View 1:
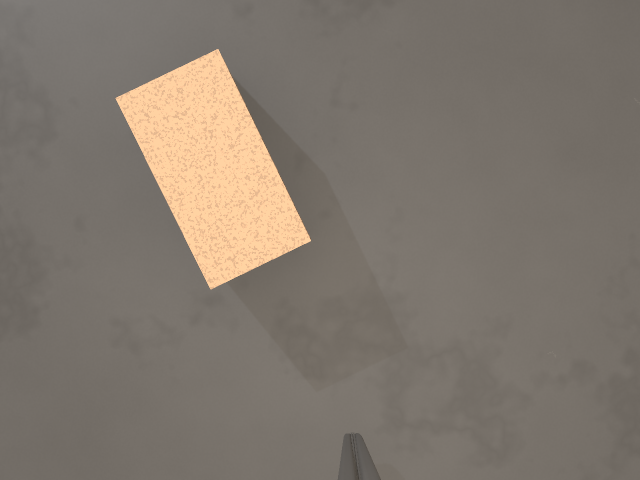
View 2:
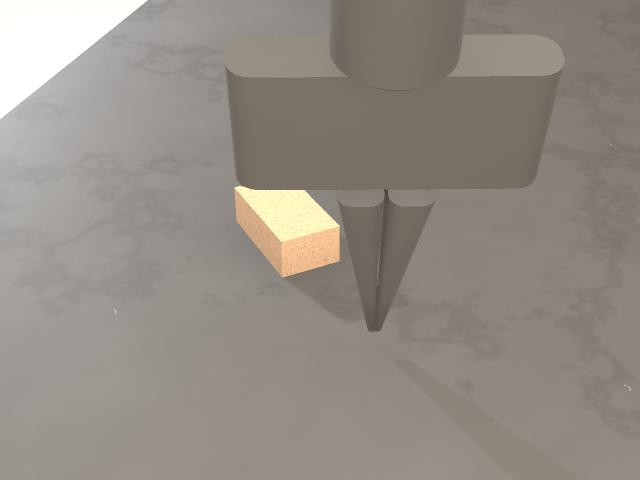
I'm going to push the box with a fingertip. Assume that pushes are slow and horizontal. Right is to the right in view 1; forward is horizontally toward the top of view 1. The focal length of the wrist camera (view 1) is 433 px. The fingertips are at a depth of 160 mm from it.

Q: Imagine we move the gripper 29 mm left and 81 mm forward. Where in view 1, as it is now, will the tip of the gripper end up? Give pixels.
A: [273, 219]

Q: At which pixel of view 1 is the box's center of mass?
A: [221, 174]

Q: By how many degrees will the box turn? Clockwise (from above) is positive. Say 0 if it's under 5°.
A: -6
